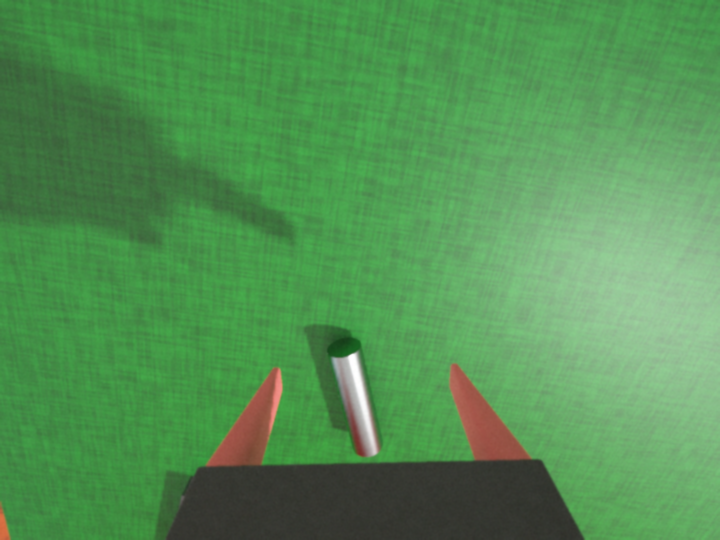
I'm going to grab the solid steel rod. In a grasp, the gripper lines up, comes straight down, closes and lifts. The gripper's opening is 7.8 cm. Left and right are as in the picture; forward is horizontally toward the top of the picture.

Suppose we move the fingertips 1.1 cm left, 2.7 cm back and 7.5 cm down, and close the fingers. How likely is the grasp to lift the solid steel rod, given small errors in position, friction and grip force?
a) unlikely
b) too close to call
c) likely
a
